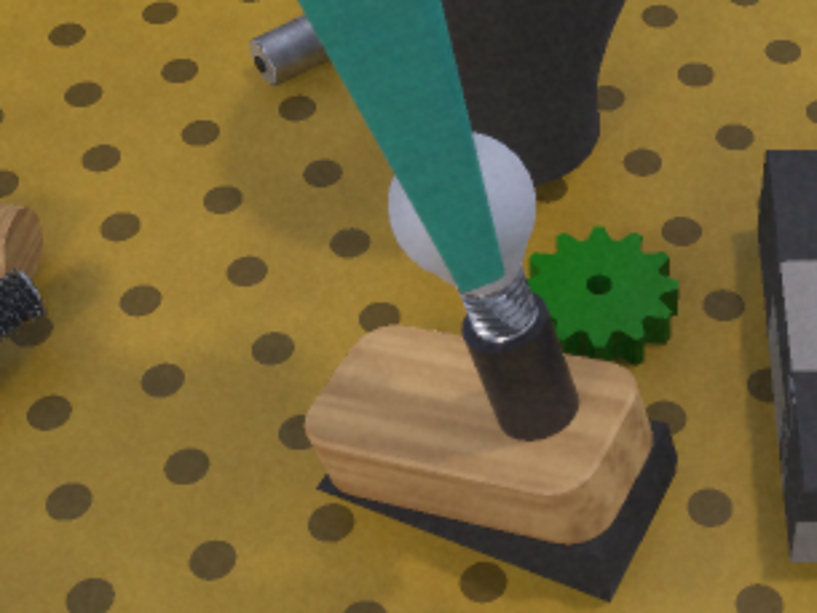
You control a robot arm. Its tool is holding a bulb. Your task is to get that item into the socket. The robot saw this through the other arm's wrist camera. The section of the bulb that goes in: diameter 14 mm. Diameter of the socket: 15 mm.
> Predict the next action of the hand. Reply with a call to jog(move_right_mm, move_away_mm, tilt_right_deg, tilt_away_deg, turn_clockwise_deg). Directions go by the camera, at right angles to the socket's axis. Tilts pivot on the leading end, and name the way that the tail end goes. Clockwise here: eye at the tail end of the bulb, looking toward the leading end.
jog(-0.4, 0.2, 0, 0, 0)
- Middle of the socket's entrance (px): [504, 320]
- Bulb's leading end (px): [506, 319]
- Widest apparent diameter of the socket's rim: 74 px
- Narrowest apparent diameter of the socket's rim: 49 px
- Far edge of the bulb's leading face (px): [498, 299]
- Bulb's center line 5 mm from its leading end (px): [499, 302]
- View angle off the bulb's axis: 48°
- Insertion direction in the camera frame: [0.22, 0.67, 0.71]
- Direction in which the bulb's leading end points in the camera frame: [0.22, 0.67, 0.71]
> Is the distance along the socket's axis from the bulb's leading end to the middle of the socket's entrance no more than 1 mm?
Yes
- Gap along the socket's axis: 0.2 mm
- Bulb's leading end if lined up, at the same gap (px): [504, 319]
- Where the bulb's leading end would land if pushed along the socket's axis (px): [506, 320]
